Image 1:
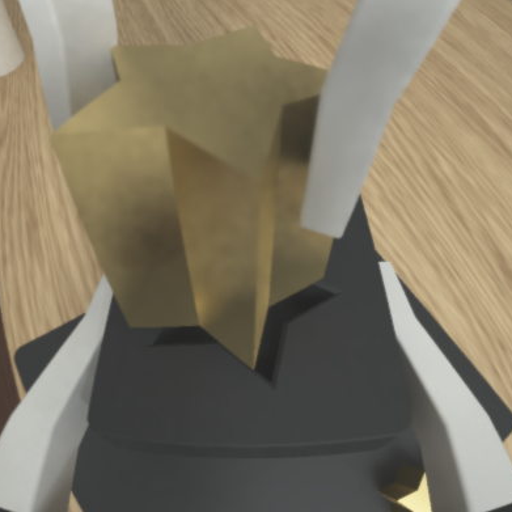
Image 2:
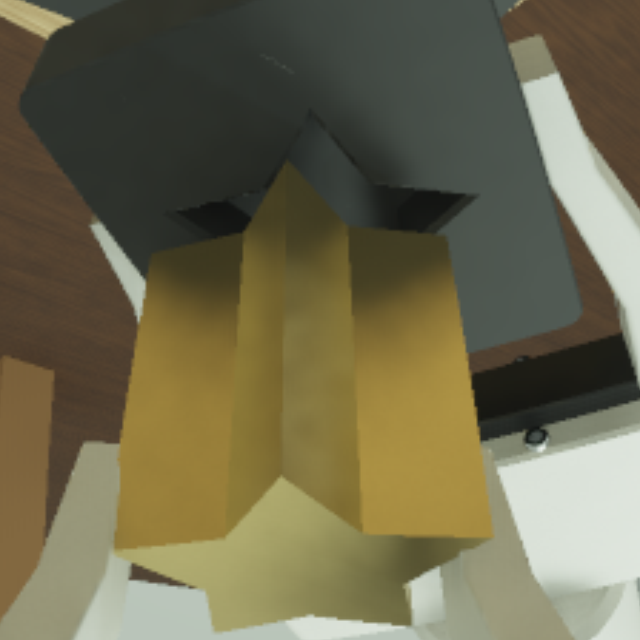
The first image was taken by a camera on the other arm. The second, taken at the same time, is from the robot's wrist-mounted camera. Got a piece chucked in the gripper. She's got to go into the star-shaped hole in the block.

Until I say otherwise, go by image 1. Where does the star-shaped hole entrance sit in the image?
[238, 293]
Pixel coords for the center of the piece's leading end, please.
[221, 278]
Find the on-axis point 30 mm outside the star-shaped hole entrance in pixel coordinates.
[234, 197]
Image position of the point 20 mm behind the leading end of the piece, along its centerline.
[215, 213]
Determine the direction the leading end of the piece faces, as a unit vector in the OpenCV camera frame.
[-0.01, 0.76, 0.65]
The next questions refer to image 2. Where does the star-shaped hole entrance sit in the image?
[323, 241]
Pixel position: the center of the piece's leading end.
[301, 278]
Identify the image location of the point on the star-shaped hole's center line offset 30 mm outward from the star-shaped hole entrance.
[326, 407]
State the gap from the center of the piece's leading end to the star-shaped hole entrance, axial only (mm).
6 mm
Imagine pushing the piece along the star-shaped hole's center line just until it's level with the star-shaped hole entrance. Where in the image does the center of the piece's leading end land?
[301, 248]
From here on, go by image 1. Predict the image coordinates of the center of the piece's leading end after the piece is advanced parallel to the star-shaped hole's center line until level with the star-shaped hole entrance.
[222, 293]
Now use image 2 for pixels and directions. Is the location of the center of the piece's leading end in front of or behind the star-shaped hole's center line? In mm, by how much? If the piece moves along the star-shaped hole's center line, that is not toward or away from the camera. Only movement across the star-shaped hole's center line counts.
Behind, 1 mm
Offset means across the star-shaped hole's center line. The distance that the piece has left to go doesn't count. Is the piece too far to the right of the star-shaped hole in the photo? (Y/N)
N
